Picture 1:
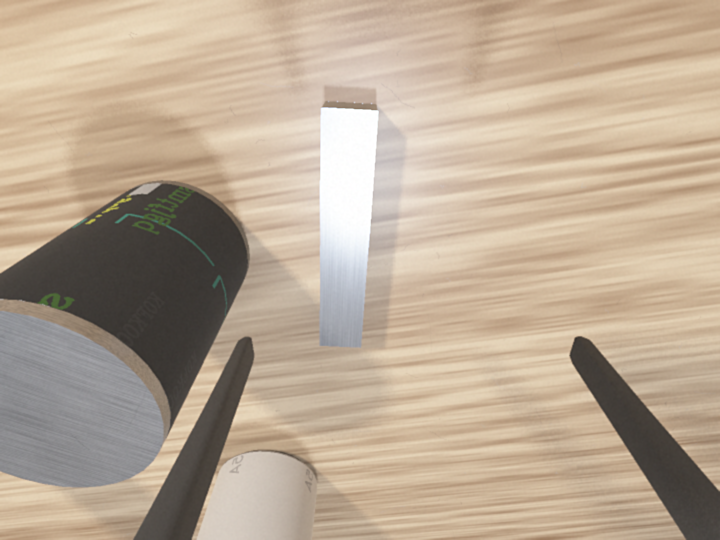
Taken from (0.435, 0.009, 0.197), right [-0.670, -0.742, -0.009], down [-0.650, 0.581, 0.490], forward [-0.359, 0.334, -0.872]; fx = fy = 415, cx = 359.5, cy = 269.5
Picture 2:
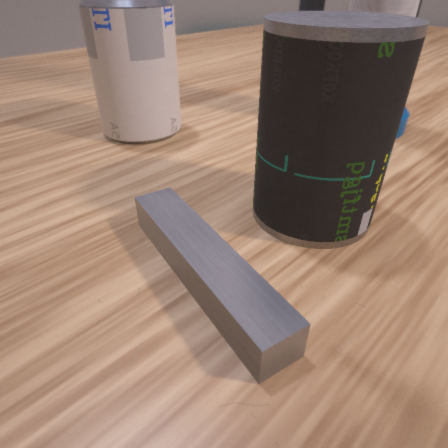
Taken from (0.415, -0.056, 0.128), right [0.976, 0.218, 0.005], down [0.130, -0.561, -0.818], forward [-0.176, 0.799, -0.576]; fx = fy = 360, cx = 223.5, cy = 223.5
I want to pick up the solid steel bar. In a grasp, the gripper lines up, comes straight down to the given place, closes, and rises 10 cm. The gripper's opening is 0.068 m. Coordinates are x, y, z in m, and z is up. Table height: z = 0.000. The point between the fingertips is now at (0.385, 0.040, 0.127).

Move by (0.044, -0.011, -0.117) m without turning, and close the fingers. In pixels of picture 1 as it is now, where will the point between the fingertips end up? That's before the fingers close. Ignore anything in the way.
(336, 85)

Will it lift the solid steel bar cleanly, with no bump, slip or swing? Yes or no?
No

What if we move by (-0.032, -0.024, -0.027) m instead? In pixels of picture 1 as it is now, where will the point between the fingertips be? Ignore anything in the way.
(541, 306)

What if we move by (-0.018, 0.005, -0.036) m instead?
(422, 314)

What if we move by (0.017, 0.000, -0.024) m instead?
(358, 243)

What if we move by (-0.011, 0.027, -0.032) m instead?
(356, 345)

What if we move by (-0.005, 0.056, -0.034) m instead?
(278, 377)

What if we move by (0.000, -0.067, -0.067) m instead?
(564, 86)
